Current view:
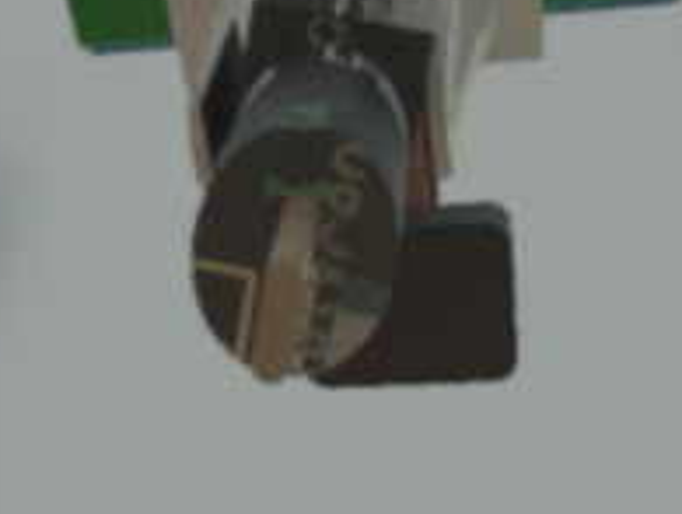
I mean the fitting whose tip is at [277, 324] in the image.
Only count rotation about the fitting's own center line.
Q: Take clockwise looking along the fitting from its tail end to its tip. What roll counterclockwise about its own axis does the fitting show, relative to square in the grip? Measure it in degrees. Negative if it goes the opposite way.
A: 16.8
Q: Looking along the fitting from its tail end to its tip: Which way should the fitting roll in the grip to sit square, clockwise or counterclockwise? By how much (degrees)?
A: 16.8° clockwise
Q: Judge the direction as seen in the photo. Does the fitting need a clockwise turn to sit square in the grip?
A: No
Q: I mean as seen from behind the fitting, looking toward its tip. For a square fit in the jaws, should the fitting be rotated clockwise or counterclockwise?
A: Clockwise
